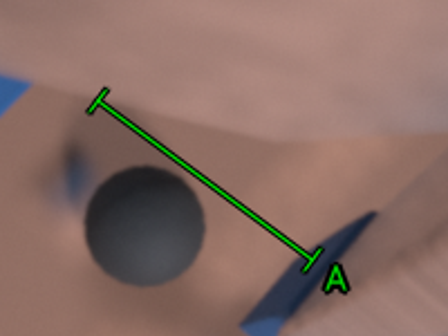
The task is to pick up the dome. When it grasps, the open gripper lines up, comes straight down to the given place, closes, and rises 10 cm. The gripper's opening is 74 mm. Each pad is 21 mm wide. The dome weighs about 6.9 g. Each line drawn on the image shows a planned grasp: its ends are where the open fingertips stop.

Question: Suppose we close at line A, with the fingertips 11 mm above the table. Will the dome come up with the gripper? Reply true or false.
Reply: false
